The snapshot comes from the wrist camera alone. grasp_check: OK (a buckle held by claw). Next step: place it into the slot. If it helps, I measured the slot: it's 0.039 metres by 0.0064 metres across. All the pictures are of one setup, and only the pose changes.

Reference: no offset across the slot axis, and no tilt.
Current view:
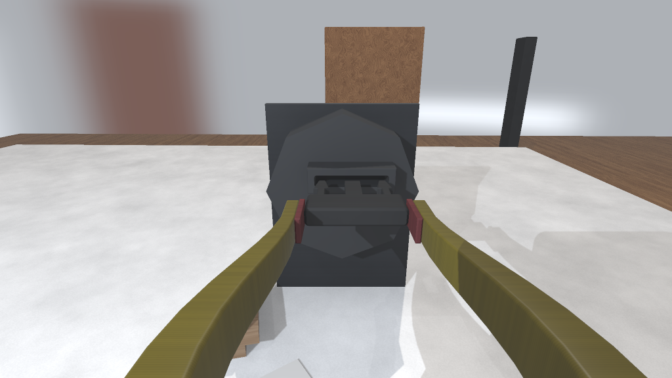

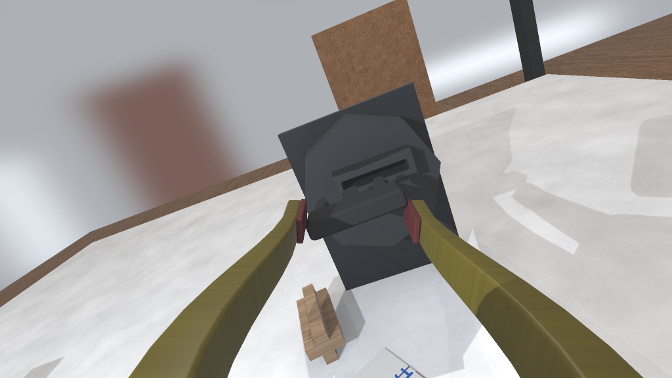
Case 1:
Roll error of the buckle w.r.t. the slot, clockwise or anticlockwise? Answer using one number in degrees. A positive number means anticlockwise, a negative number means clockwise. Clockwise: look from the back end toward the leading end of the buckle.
0
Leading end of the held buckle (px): (350, 192)
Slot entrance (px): (375, 175)

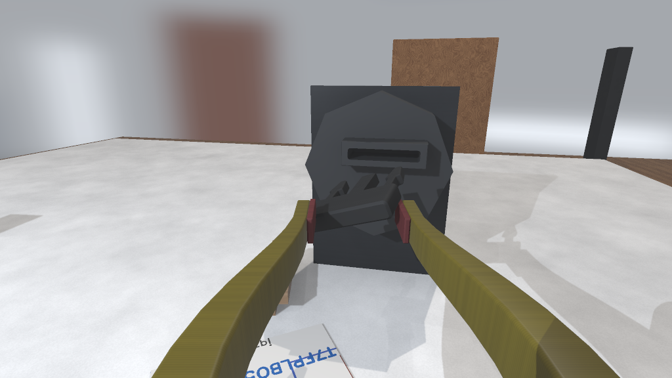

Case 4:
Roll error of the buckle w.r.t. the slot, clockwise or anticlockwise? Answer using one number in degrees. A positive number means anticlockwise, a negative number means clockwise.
22
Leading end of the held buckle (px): (371, 178)
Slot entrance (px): (383, 155)

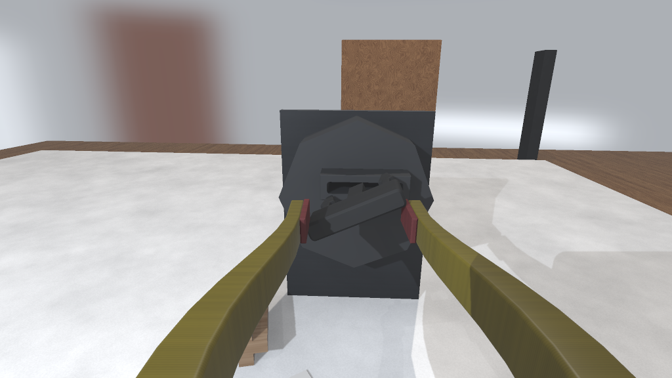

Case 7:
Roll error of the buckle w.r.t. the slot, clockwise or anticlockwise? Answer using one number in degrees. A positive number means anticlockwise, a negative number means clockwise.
25
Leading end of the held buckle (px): (358, 189)
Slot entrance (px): (364, 188)

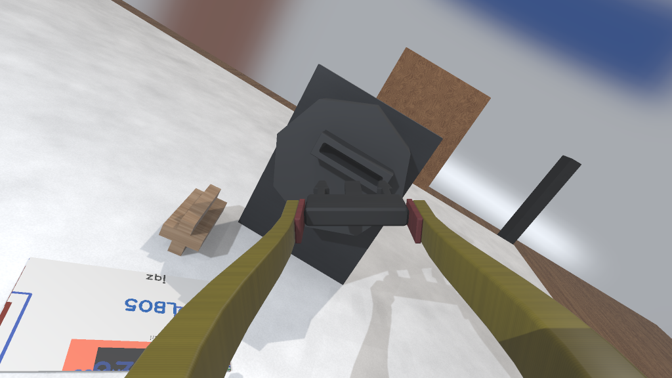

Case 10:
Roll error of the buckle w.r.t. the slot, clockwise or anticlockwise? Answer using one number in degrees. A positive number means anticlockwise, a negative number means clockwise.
29
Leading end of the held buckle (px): (352, 185)
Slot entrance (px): (350, 164)
